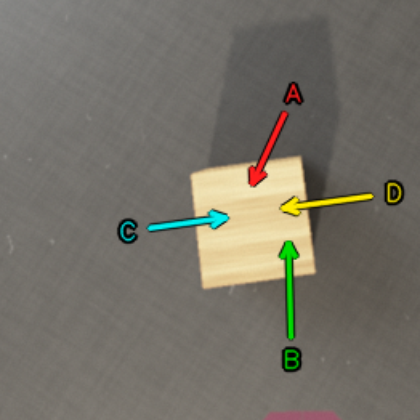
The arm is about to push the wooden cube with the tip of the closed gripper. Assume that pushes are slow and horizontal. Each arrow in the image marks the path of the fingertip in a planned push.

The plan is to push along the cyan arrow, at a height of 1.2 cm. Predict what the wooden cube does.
It slides along with almost no turn.
